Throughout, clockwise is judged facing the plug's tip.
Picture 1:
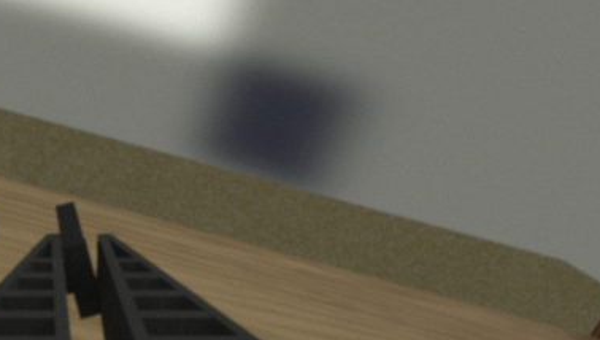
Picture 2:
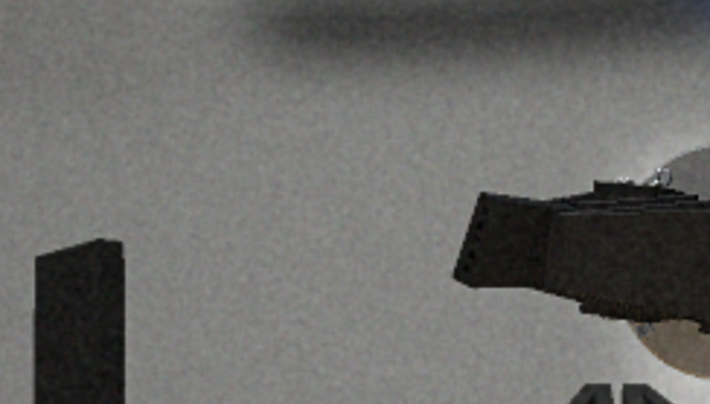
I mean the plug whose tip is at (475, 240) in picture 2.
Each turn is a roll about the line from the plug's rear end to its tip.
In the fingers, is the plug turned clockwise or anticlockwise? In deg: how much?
Clockwise, 15°

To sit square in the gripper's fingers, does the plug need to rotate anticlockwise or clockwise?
Anticlockwise
